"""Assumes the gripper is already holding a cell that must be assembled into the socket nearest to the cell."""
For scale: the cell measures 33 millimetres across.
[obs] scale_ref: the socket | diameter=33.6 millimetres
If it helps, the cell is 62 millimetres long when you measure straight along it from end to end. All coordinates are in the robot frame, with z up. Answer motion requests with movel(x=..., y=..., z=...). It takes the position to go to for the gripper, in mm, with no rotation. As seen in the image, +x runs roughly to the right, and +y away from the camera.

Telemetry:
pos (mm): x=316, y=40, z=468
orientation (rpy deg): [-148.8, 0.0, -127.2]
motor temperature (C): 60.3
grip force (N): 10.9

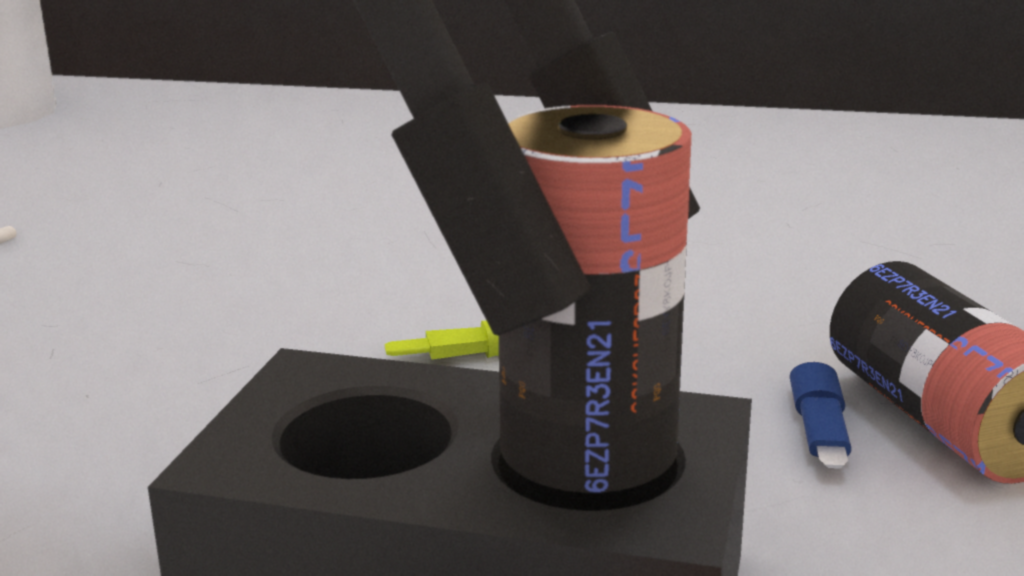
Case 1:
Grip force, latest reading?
10.9 N

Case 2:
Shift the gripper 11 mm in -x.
movel(x=305, y=40, z=468)

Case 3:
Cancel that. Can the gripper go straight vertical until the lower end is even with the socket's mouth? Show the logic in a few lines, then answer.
Now at x=316, y=40, z=468
Move by x=0, y=0, z=-2
x: 316 + 0 = 316
y: 40 + 0 = 40
z: 468 - 2 = 466
Answer: movel(x=316, y=40, z=466)
